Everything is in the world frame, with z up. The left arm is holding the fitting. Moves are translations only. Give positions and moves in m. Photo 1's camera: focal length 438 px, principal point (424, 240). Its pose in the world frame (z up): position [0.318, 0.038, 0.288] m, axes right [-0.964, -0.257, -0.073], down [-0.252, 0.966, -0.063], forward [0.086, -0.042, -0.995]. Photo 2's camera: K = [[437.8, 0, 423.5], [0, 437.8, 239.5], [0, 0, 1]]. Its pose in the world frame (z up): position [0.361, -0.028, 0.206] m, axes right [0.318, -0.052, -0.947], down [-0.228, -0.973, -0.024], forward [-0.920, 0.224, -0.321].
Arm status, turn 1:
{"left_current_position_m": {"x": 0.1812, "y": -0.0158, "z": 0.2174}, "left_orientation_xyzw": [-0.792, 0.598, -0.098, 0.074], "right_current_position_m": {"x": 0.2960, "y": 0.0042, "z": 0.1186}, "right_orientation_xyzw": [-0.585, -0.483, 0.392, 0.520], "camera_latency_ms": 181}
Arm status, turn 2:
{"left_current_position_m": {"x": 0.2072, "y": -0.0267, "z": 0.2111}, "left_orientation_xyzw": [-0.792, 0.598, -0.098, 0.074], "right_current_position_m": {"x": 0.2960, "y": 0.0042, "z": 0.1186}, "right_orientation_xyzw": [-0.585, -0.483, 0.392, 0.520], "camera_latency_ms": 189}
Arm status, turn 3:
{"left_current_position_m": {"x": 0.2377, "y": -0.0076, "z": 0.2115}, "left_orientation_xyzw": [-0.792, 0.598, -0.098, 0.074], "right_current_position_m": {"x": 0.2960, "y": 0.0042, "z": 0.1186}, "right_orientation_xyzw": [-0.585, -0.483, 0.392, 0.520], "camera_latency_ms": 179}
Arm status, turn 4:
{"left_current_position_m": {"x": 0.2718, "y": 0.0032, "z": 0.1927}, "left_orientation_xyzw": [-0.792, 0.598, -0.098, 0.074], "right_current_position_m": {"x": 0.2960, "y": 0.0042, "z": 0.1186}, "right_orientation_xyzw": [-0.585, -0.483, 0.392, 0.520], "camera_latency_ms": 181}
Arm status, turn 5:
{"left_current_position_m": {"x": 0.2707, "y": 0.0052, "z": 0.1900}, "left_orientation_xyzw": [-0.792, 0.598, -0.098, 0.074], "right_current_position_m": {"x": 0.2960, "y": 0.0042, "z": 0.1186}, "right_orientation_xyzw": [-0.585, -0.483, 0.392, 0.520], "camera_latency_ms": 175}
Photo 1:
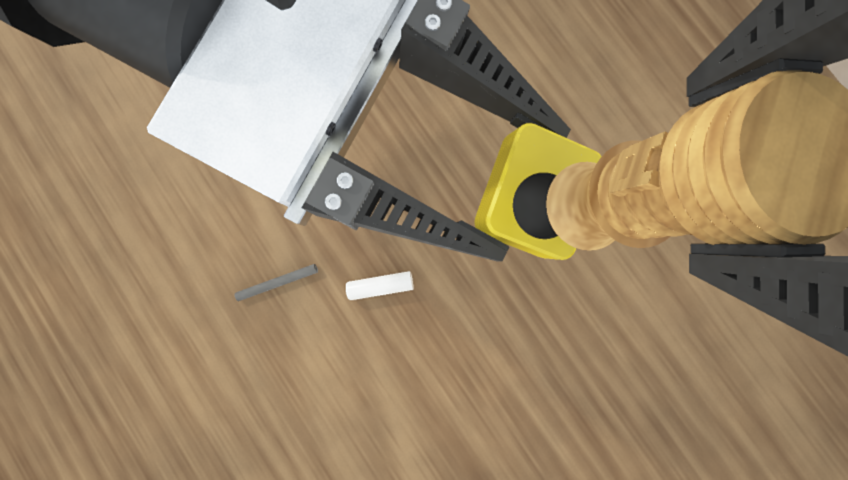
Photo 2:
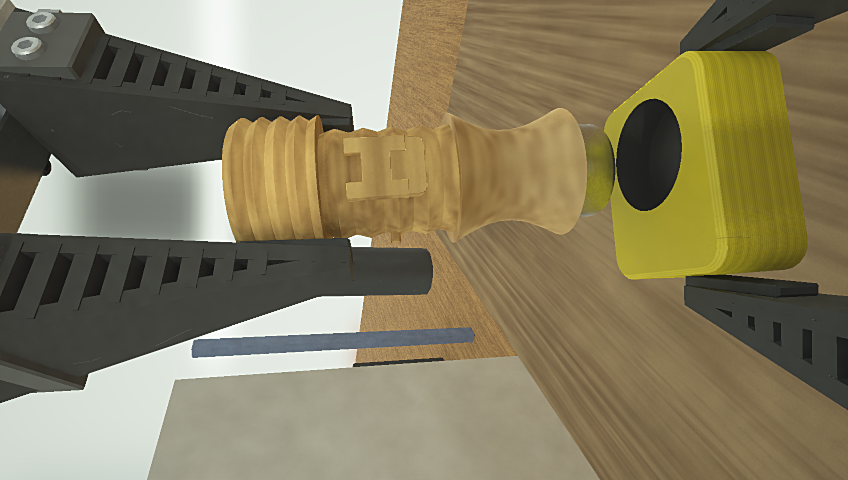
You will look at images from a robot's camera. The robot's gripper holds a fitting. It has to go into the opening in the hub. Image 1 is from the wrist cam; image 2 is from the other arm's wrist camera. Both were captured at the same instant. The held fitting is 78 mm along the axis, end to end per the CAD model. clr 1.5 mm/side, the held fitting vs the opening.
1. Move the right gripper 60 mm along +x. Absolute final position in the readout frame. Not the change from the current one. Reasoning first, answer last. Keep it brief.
Now at {"x": 0.2960, "y": 0.0042, "z": 0.1186}
Move by {"x": 0.0600, "y": 0.0000, "z": 0.0000}
x: 0.2960 + 0.0600 = 0.3560
y: 0.0042 + 0.0000 = 0.0042
z: 0.1186 + 0.0000 = 0.1186
So: {"x": 0.3560, "y": 0.0042, "z": 0.1186}
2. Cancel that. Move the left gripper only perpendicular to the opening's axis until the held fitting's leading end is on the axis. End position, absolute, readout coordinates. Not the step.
{"x": 0.2777, "y": 0.0055, "z": 0.1918}
